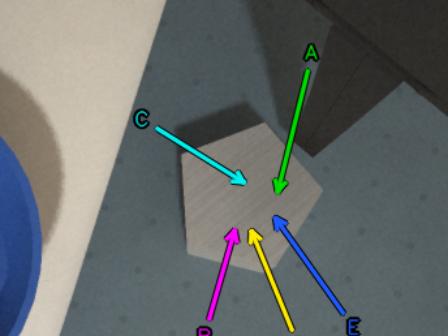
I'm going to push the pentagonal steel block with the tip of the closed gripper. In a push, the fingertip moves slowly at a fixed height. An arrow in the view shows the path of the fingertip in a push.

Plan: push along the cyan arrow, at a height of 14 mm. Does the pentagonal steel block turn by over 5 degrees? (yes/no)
yes
